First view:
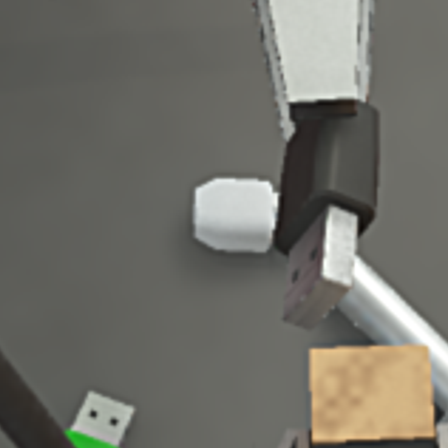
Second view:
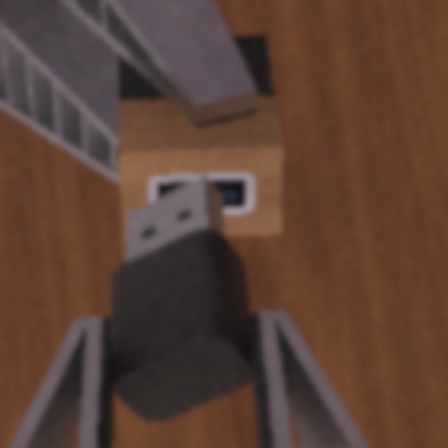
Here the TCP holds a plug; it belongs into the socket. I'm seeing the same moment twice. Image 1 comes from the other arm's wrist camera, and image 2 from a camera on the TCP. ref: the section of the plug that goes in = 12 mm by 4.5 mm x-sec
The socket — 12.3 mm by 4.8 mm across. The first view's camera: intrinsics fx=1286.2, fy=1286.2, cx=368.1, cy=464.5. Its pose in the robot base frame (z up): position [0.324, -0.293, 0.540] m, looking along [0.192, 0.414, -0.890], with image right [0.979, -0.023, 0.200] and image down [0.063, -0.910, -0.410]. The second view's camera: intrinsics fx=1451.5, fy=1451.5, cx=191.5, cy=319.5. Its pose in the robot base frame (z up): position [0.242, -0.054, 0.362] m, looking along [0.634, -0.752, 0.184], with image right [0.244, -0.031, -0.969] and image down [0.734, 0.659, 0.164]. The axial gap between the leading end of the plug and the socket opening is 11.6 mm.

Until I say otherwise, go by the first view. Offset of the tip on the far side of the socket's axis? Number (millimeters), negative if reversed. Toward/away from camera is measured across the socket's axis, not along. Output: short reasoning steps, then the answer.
The first view: tip at (316, 305), socket at (371, 393)
The second view: tip at (174, 205), socket at (201, 194)
Let g be the gap along the axis, d the offset away from the first view's camera, and s the offset to the right in the first view
s ≈ -6.9 mm
In the first view it looks 11.9 mm out along the axis: 0.85 g - 0.52 d - 0.01 s = 11.9
In the second view it looks -3.6 mm across the axis (right is positive): 1.0 d - 0.01 s = -3.6
Solving: g = 11.7 mm, d = -3.7 mm
So: -3.7
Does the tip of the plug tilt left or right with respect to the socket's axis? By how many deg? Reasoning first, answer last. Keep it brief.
Tip at (316, 305)
30 mm back along its center line: (332, 133)
If it were straight, that would be at (313, 132)
The difference has a component of 18.9 px right
At about 7.0 px/mm, that's 18.9 / 7.0 = 2.7 mm
Its back end leans asin(2.7 / 30) = 5° that way, so its tip points left
So: left, 5°
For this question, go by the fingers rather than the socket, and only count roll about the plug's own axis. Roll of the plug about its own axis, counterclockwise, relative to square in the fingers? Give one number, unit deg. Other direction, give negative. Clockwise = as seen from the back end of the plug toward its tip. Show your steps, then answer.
Across its tip, its midline runs from (301, 299) to (331, 310)
Square in the fingers, that would run from (299, 304) to (333, 305)
So it's rolled about 30° counterclockwise
So: 30
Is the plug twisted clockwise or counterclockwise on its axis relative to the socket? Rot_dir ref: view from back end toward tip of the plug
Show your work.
Across its tip, its midline runs from (301, 299) to (331, 310)
Matched to the socket, that would run from (299, 304) to (333, 305)
So it's rolled about 31° counterclockwise
So: counterclockwise
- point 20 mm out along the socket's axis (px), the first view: (366, 269)
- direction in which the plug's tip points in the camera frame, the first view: [-0.06, 0.88, -0.48]
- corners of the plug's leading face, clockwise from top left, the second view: (125, 214), (205, 173), (223, 196), (144, 235)
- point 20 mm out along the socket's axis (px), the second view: (207, 286)
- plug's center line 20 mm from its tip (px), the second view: (180, 316)
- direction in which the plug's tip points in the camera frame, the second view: [-0.04, -0.71, 0.70]
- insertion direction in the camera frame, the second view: [-0.03, -0.65, 0.76]
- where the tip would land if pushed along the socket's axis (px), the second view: (171, 154)
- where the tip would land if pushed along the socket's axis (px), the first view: (317, 380)
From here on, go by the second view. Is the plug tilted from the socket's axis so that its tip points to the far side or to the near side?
near side
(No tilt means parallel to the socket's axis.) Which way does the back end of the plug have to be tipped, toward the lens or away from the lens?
Toward the lens
